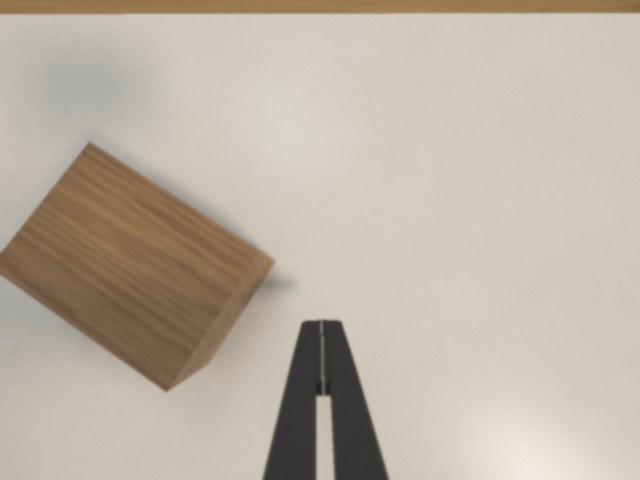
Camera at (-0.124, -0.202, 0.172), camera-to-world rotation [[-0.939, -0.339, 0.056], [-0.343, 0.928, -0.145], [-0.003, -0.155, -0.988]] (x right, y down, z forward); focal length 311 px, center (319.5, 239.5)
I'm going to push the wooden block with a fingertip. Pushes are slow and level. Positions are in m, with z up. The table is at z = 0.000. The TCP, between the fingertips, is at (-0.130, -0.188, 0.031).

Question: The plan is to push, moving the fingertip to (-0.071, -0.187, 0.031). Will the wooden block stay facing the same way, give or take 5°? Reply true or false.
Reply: true

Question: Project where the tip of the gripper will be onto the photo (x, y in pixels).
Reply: (198, 279)

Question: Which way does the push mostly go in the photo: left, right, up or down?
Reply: left

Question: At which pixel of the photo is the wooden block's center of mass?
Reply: (154, 263)

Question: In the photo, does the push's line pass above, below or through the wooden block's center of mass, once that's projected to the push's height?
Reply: Through it

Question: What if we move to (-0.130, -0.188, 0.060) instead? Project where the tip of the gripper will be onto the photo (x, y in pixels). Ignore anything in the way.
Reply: (321, 335)

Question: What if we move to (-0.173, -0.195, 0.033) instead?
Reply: (421, 344)

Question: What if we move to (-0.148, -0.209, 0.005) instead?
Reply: (366, 291)

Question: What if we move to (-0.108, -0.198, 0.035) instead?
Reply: (282, 286)

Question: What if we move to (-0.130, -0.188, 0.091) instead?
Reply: (322, 353)

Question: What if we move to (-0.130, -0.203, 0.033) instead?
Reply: (333, 292)

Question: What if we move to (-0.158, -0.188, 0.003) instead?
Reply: (372, 338)
